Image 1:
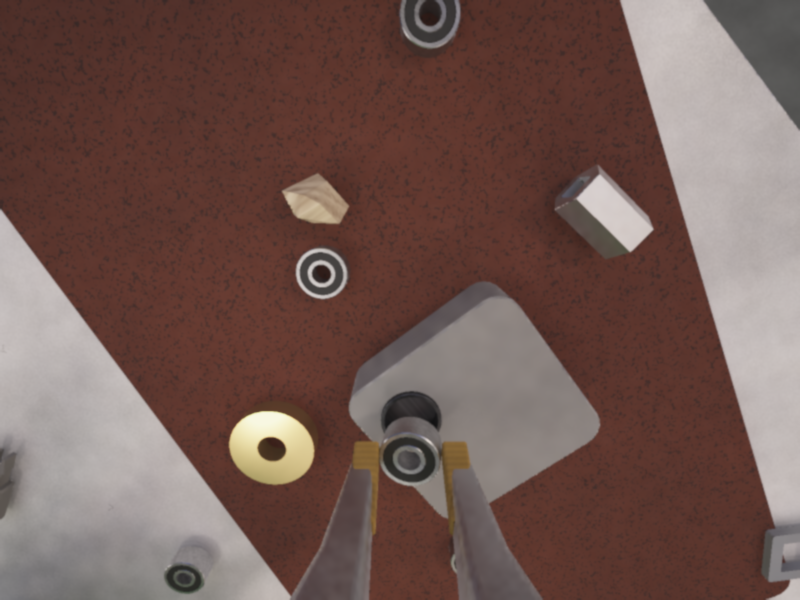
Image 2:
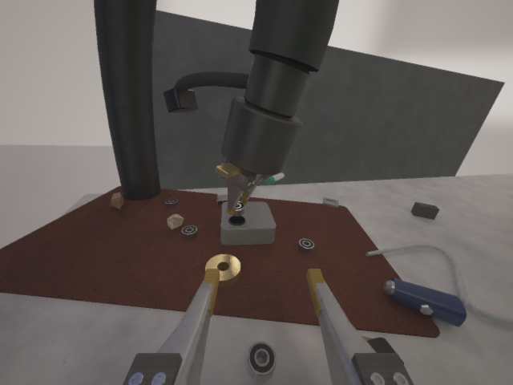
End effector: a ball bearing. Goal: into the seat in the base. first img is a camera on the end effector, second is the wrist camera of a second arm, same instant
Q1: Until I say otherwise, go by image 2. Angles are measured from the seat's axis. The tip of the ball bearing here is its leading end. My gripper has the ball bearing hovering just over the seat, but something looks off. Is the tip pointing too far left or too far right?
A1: Too far right.
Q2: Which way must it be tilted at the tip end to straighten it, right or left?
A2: left
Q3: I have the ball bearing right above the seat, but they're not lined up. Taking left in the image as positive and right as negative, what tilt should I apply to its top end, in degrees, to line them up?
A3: -5°
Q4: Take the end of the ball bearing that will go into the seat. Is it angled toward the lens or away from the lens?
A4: Away from the lens
